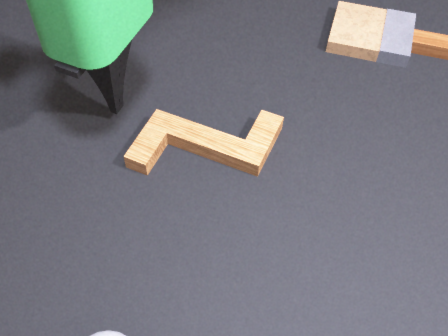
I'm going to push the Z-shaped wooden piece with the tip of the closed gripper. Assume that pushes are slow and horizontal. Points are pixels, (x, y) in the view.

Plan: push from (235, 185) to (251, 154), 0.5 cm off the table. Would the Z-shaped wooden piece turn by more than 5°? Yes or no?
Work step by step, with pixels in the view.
In the view, it goes mostly up.
The center of mass is at (205, 141).
The push's line passes right of the center of mass.
Pushing up, right of the center of mass, turns it counterclockwise.
Answer: Yes
